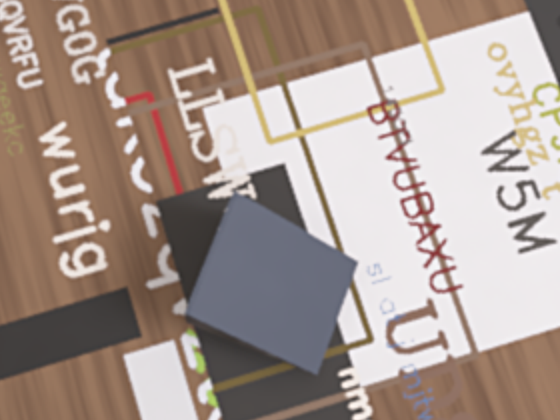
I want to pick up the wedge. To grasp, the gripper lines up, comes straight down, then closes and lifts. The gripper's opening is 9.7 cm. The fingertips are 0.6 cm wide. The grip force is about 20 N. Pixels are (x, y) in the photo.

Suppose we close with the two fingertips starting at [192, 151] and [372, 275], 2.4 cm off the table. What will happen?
It slips out as the fingers close.
